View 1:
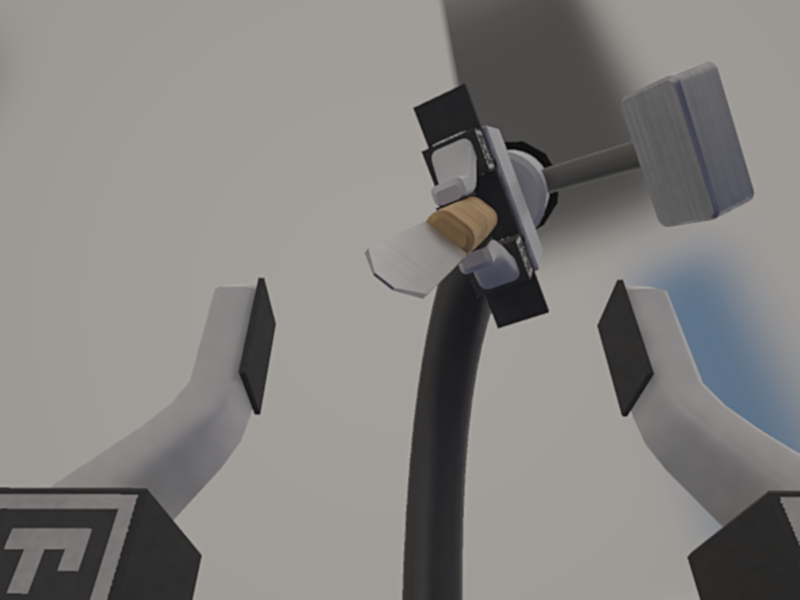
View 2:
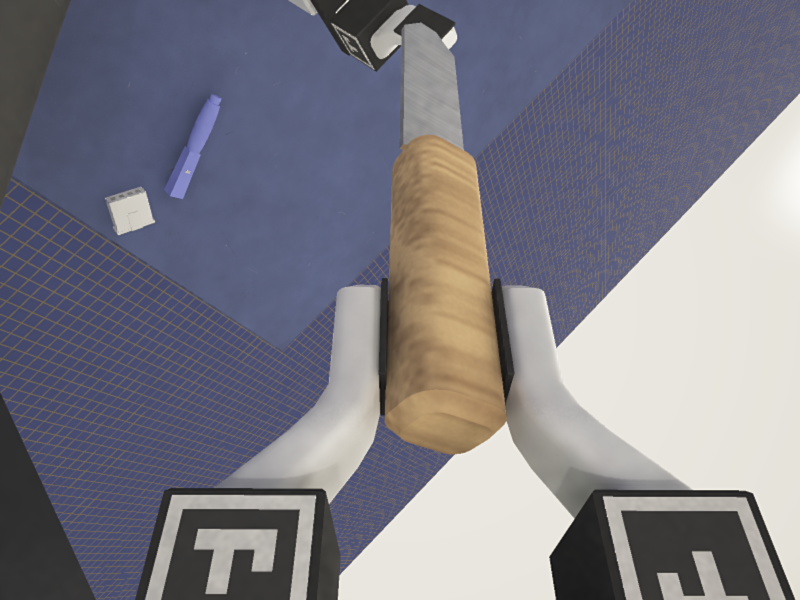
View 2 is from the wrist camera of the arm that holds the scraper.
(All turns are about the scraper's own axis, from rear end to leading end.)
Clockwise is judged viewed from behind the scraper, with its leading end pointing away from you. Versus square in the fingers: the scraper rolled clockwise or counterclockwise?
clockwise
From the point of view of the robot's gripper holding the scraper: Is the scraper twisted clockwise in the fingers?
yes
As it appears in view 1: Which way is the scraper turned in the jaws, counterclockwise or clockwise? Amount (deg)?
counterclockwise, 32°
